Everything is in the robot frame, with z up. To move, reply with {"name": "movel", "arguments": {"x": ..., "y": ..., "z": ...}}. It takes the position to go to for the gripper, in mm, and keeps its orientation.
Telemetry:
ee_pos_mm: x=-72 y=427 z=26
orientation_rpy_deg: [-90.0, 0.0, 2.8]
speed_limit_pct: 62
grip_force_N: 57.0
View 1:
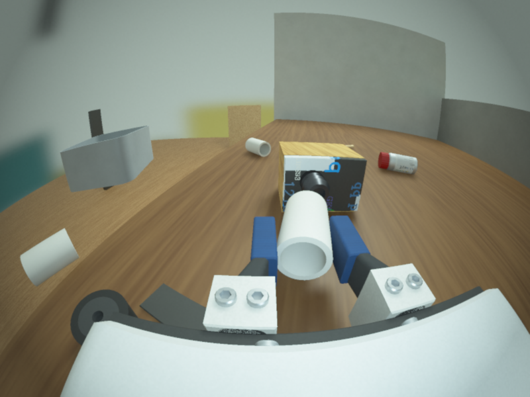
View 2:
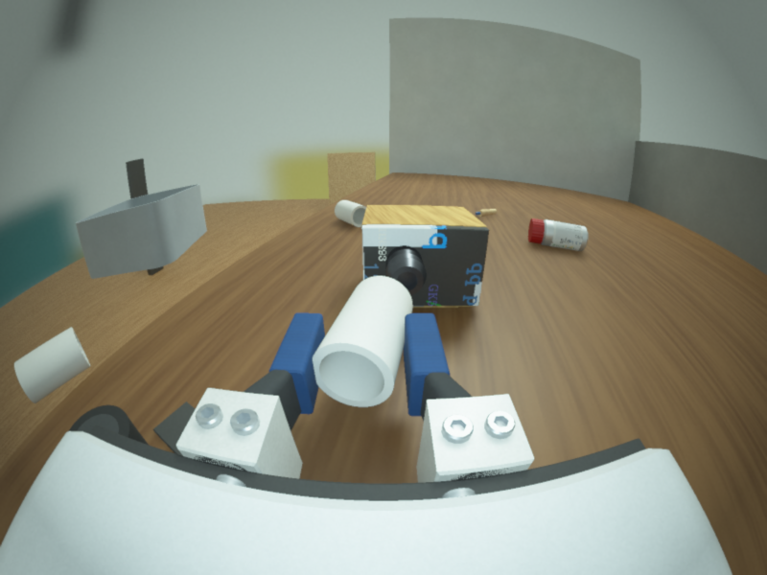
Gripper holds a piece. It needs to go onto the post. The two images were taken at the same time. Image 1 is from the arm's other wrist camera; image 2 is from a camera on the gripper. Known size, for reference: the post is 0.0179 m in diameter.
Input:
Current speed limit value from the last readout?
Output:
62%

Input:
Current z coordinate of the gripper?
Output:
26
